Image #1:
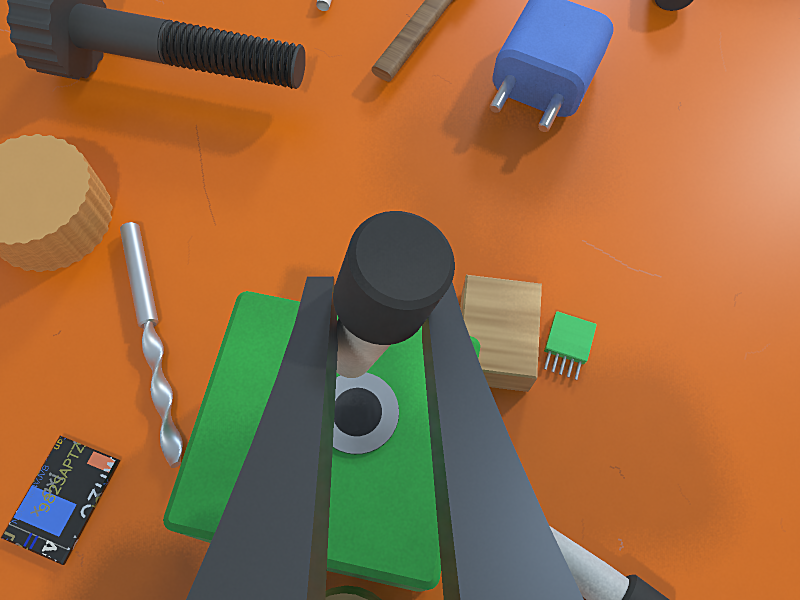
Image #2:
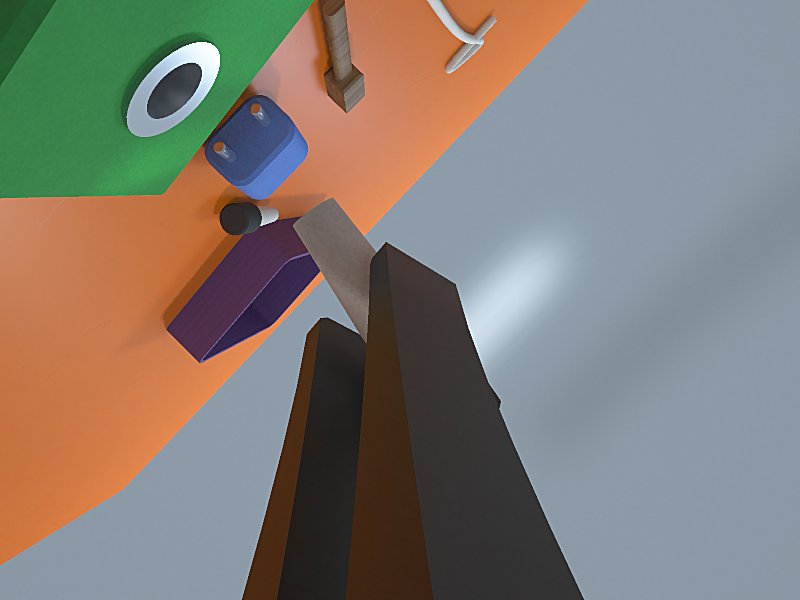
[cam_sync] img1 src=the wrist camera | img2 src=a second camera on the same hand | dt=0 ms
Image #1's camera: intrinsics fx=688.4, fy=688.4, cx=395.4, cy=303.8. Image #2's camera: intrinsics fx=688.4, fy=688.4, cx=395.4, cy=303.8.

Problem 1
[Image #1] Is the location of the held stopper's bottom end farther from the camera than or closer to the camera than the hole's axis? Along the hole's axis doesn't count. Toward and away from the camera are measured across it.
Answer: Farther
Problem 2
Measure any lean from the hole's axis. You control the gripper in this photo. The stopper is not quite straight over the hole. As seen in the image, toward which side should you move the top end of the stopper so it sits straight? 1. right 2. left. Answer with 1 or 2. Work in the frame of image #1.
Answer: 2
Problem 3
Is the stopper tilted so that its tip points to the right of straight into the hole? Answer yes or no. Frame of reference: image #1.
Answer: no
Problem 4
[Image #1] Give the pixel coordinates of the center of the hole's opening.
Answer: [357, 411]
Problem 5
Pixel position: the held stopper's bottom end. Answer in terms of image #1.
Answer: [350, 357]
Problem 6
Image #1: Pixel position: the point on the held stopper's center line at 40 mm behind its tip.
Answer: [393, 275]
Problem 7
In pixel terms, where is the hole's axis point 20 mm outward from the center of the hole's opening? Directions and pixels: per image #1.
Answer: [353, 388]
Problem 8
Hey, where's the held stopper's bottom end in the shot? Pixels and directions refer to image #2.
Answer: [313, 212]
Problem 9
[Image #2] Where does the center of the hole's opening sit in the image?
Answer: [175, 91]
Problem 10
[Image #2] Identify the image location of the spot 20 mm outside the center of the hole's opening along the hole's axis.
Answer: [258, 172]
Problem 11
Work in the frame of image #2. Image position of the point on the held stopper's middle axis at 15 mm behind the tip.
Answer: [363, 283]
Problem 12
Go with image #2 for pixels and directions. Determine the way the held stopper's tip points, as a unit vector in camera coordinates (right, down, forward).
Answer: [-0.57, -0.82, -0.06]
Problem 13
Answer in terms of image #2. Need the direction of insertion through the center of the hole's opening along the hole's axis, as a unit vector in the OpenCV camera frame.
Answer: [-0.72, -0.70, 0.04]
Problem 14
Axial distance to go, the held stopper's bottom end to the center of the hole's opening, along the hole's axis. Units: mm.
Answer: 30.7 mm
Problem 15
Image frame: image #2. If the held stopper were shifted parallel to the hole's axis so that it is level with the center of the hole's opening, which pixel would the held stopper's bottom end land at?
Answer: [187, 90]
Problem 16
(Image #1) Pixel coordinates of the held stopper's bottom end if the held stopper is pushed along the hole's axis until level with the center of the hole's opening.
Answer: [356, 398]
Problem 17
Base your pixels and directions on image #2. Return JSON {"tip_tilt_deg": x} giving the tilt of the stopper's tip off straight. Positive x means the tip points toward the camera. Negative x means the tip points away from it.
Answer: {"tip_tilt_deg": 6}
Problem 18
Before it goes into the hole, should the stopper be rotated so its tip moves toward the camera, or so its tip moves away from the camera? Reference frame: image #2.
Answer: It should be rotated so its tip moves away from the camera.
